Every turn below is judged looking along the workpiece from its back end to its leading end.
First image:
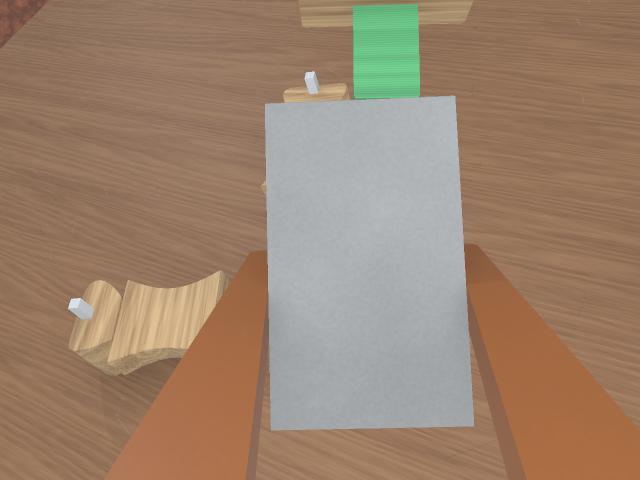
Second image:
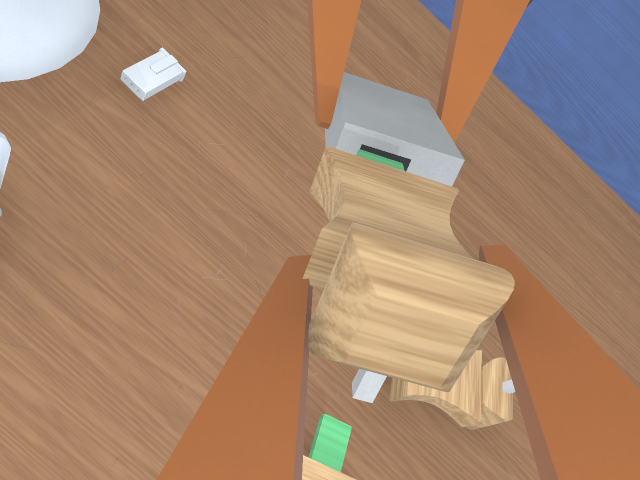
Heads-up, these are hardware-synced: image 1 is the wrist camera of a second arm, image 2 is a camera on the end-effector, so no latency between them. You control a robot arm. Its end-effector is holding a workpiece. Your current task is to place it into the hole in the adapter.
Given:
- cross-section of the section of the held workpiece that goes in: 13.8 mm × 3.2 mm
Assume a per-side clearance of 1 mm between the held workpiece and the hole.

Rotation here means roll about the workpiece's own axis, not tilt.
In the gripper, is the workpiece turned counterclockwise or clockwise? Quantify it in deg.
clockwise, 24.0°
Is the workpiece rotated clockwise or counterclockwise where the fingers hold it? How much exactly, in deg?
clockwise, 24.0°
